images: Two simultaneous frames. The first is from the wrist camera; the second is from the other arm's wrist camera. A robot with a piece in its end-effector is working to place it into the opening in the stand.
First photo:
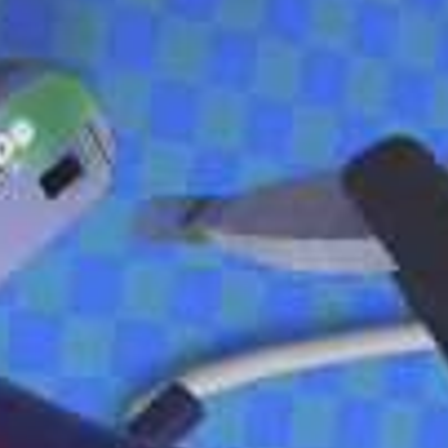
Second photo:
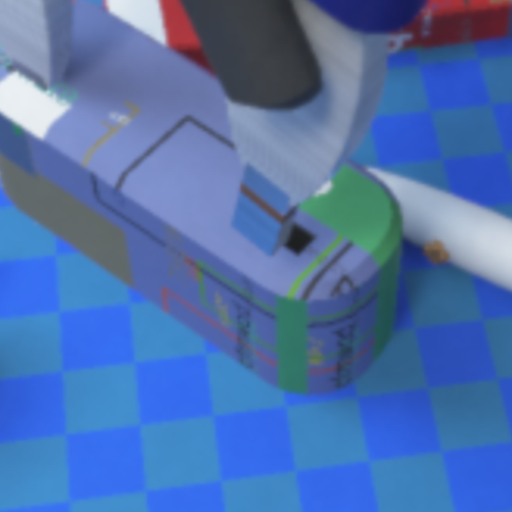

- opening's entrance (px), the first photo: (61, 175)
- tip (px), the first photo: (143, 219)
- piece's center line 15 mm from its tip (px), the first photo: (236, 218)
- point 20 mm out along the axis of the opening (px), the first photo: (150, 188)
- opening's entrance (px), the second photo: (286, 232)
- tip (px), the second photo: (258, 233)
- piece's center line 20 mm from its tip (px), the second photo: (284, 146)
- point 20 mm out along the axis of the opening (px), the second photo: (285, 124)
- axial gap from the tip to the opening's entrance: 10 mm
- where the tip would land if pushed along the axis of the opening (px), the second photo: (261, 283)
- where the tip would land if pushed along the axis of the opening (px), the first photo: (100, 211)
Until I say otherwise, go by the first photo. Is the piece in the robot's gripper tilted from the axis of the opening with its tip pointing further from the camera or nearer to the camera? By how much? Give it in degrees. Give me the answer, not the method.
nearer, 11 degrees
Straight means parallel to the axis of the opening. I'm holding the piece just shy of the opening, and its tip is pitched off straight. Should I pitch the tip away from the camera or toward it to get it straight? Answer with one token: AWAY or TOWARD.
AWAY
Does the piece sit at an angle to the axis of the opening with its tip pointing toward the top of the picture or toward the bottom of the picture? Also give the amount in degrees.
down, 7 degrees
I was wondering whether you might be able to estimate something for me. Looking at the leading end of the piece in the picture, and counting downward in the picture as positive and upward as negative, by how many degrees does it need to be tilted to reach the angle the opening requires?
-7°
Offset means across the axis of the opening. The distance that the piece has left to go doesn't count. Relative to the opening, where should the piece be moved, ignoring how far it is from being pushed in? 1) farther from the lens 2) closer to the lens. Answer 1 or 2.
2
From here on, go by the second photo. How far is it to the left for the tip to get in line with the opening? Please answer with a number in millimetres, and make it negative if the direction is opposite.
-3
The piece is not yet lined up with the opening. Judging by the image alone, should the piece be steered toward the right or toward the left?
Toward the right
